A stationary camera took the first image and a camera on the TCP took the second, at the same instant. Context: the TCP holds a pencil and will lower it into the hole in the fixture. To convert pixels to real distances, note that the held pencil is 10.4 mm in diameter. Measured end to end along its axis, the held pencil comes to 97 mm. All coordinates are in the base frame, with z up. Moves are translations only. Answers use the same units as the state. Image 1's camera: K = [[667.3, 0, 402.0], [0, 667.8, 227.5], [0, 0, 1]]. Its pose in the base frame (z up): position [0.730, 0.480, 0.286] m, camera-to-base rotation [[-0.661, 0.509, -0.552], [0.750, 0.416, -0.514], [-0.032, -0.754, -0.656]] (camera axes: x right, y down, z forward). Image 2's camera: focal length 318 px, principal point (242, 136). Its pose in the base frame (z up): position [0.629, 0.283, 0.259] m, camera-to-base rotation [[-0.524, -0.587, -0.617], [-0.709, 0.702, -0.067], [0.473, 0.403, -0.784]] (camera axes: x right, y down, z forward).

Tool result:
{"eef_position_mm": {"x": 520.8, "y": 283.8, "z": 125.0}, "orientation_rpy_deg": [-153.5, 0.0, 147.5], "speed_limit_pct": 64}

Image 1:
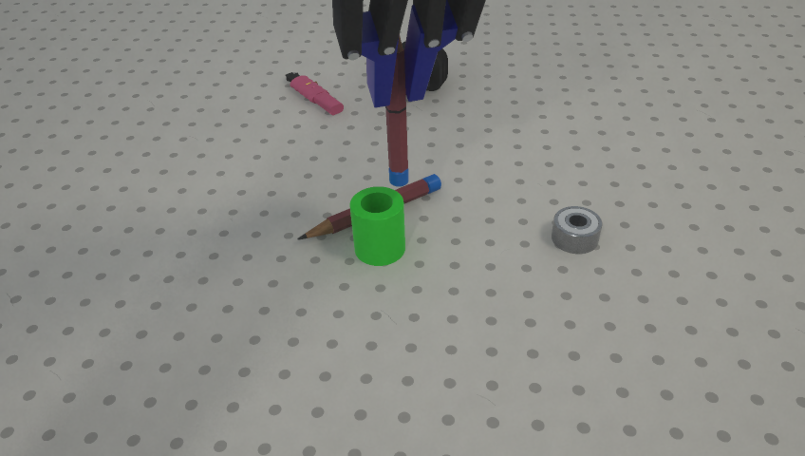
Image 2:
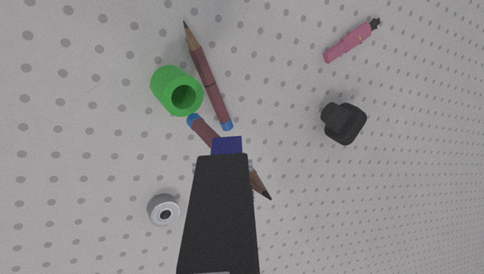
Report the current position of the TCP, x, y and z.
{"x": 520.8, "y": 283.8, "z": 125.0}
